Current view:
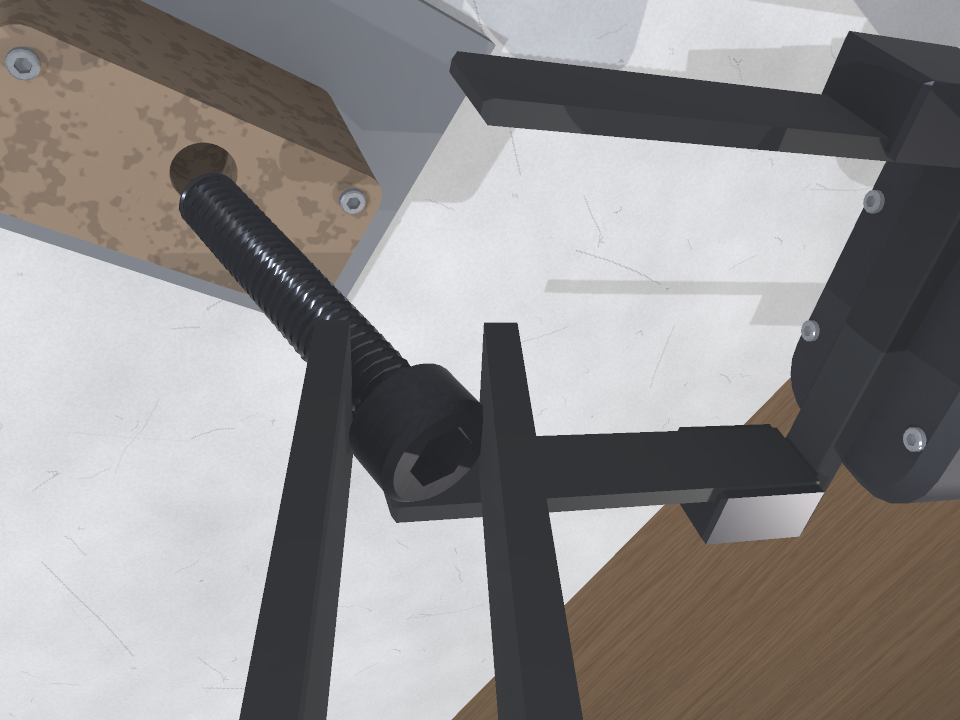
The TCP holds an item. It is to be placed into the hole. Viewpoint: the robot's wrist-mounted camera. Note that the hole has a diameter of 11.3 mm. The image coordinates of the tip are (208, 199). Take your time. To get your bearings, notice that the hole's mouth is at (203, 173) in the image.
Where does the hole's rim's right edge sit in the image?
(237, 167)
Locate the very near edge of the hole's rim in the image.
(196, 143)
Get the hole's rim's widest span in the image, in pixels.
68
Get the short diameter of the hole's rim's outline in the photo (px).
60
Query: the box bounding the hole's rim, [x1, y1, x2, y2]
[169, 142, 237, 203]
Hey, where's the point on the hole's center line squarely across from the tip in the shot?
(215, 220)
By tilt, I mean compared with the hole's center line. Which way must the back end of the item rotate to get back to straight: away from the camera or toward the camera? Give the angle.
Toward the camera, 7°
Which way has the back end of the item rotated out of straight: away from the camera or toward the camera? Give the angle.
Away from the camera, 7°
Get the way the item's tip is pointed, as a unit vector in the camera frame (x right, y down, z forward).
[-0.59, -0.57, 0.56]
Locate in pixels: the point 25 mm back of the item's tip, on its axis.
(285, 284)
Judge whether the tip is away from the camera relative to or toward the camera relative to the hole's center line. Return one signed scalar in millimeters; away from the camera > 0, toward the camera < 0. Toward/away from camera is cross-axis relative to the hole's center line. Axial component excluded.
-3.8
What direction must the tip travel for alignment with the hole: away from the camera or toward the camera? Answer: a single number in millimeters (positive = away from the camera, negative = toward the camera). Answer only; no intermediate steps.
3.8
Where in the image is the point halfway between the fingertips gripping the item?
(416, 382)
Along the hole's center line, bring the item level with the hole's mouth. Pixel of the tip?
(196, 153)
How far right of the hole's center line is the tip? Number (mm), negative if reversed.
-0.3
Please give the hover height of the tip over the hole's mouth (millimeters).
17.0
